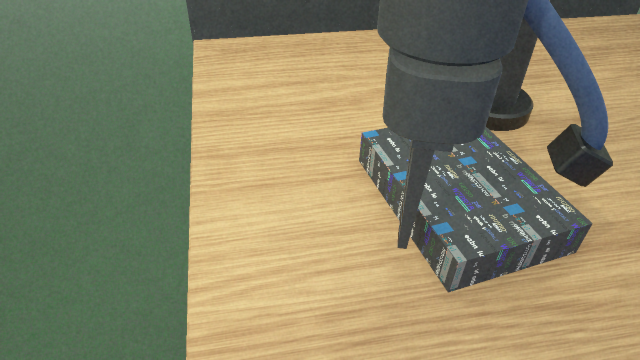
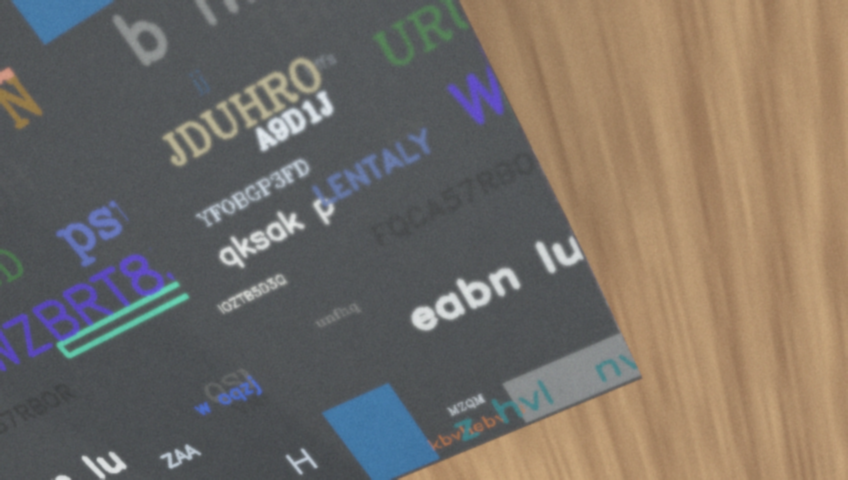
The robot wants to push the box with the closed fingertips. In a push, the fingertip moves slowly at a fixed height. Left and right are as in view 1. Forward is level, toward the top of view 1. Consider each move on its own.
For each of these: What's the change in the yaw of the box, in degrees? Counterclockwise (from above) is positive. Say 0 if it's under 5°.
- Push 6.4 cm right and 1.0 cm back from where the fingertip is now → 22
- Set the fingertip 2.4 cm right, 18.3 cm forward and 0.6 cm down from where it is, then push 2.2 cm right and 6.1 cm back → 0
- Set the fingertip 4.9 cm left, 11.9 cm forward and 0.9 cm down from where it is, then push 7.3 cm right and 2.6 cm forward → -21
